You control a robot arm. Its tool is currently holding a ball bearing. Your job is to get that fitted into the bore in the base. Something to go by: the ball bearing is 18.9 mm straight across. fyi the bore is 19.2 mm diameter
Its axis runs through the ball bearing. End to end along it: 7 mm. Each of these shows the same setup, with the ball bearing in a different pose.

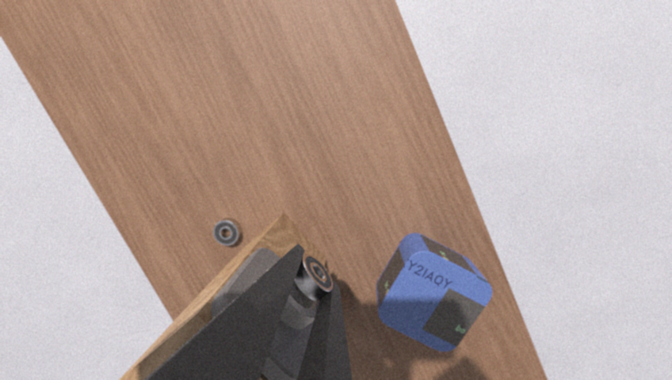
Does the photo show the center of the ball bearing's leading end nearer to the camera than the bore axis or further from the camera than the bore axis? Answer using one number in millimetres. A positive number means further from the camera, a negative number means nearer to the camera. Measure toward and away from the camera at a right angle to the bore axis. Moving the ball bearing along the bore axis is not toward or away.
0.0
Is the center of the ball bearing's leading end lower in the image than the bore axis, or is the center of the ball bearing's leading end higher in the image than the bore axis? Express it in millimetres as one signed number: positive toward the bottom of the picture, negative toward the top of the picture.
0.0
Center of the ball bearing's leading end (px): (306, 281)
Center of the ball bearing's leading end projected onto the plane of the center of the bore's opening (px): (299, 286)

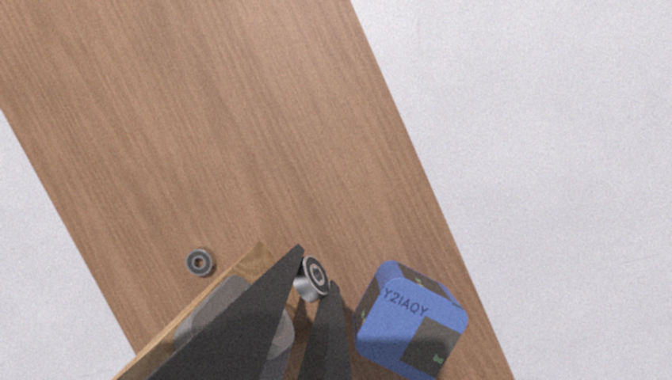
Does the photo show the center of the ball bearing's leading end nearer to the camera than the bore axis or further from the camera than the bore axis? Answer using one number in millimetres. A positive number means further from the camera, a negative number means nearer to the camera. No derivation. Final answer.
4.6
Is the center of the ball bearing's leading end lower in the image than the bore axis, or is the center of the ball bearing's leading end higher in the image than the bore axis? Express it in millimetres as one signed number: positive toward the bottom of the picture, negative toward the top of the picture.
-1.5
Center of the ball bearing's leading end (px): (304, 281)
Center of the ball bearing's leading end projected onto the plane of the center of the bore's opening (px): (272, 308)
